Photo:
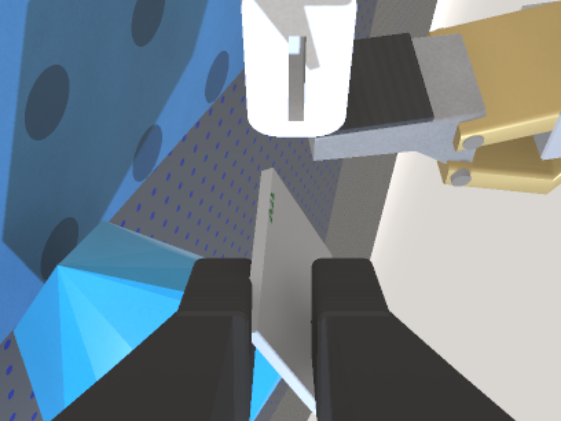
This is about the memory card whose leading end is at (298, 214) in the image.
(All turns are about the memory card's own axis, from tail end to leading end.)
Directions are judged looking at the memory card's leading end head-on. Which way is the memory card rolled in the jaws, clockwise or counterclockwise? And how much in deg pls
26° clockwise
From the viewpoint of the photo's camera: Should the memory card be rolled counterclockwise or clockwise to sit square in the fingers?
clockwise
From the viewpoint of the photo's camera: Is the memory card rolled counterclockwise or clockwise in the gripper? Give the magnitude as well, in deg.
26° counterclockwise
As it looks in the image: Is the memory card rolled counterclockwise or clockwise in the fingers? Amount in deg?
26° counterclockwise
